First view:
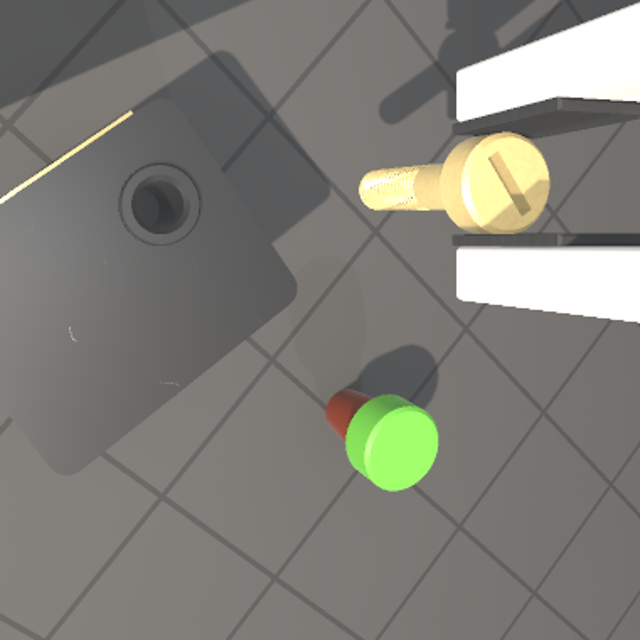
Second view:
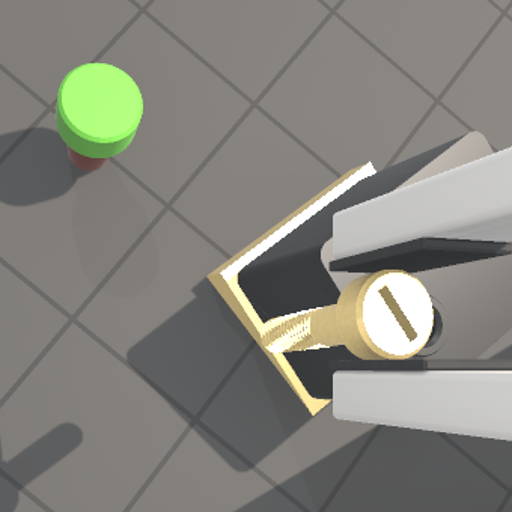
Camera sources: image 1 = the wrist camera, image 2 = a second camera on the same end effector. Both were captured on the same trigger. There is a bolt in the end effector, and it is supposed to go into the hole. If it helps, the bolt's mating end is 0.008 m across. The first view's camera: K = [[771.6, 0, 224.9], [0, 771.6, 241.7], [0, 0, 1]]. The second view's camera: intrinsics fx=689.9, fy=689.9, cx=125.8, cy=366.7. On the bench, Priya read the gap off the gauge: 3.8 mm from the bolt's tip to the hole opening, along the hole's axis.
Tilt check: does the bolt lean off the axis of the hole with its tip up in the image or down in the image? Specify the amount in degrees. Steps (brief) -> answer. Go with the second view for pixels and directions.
Tip at (275,335)
30 mm back along its center line: (355,321)
If it were straight, that would be at (356,328)
The difference has a component of 7.4 px up in the image
At about 5.52 px/mm, that's 7.4 / 5.52 = 1.3 mm
Its tail end leans asin(1.3 / 30) = 2° that way, so its tip points down in the image
Final answer: down, 2°

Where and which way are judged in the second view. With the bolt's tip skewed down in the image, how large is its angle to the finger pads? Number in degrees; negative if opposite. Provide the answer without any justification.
3

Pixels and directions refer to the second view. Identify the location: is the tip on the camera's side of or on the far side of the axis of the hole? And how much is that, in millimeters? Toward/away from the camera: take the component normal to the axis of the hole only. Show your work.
Tip at (275,335), hole at (423,325)
Gap along the axis ≈ 3.8 mm
Pushed straight in, it lands at (267,336)
Its miss has a component of 156.7 px towards the camera
Scale that way ≈ 3.66 px/mm
Offset = 156.7 / 3.66 = 42.8 mm
Final answer: camera's side, 42.8 mm
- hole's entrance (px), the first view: (161,204)
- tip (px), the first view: (376,189)
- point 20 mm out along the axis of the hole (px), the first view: (186,198)
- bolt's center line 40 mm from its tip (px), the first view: (502,184)
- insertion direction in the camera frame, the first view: [-0.28, 0.00, 0.96]
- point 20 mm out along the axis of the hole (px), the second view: (487,319)
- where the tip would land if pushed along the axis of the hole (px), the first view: (367,190)
